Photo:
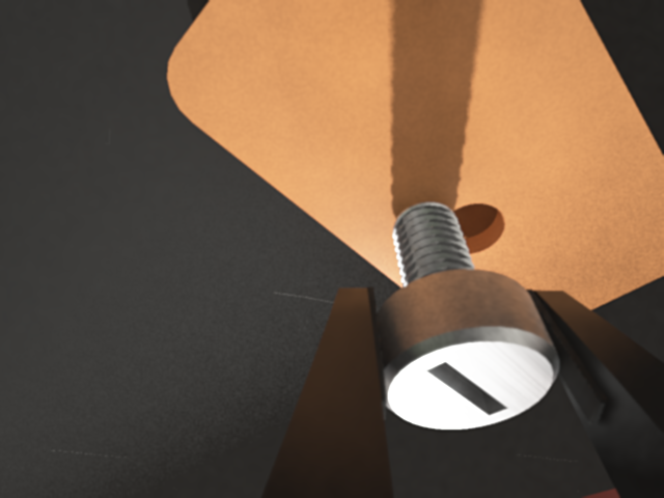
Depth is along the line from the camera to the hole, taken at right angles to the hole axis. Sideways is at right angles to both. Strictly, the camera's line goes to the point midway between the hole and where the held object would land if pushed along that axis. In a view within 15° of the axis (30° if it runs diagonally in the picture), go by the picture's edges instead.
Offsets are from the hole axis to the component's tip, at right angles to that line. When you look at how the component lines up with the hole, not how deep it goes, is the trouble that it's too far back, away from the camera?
No
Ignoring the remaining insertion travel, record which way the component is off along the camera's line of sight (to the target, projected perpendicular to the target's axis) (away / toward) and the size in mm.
Toward, 8 mm
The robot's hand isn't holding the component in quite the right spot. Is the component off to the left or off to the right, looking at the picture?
It's off to the left.
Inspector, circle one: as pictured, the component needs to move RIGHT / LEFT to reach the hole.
Right
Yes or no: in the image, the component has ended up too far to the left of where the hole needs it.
Yes
